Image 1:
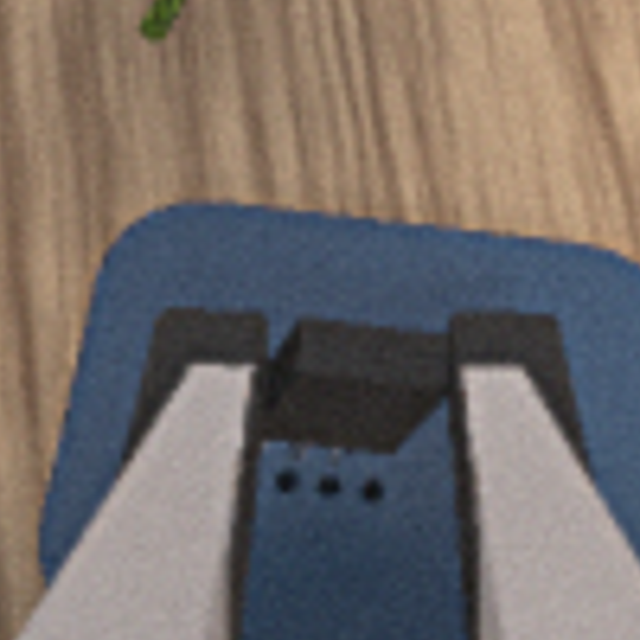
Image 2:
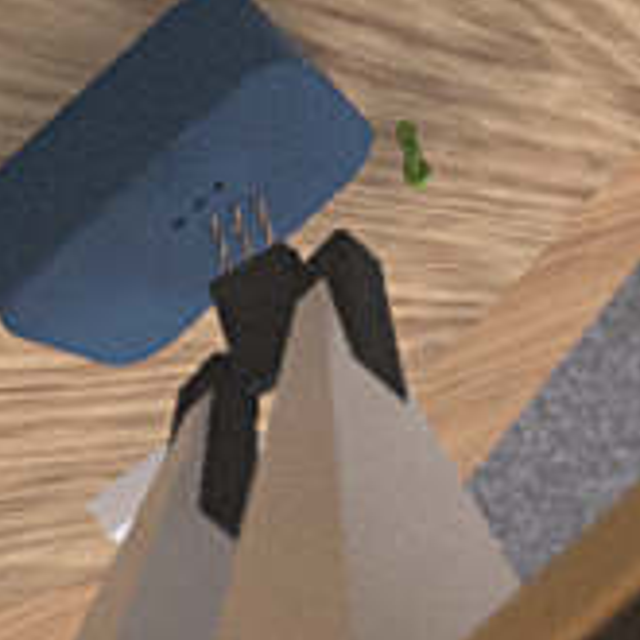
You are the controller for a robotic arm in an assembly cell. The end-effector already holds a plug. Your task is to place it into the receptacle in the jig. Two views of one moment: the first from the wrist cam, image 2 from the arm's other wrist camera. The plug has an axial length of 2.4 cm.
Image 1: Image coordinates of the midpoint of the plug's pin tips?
[293, 455]
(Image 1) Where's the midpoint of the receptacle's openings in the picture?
[329, 485]
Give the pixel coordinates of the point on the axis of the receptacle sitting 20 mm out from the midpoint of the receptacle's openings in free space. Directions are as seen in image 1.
[328, 377]
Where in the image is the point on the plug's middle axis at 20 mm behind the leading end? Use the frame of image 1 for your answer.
[361, 372]
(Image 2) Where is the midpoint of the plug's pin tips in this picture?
[232, 206]
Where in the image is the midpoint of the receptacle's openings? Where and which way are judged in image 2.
[200, 204]
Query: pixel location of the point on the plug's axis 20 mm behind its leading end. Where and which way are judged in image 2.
[278, 343]
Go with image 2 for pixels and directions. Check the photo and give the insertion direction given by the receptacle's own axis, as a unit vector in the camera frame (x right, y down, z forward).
[-0.56, -0.66, 0.50]
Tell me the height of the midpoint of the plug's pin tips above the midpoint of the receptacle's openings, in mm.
2.8 mm
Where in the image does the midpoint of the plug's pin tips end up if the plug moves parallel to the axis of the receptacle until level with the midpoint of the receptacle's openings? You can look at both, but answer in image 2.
[220, 191]
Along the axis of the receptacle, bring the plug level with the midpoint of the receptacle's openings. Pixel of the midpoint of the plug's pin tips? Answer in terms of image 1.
[294, 469]
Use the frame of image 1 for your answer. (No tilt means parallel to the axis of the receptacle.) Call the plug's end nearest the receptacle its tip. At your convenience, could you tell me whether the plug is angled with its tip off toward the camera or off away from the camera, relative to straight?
Away
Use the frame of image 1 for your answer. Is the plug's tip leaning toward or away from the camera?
It's leaning away from the camera.
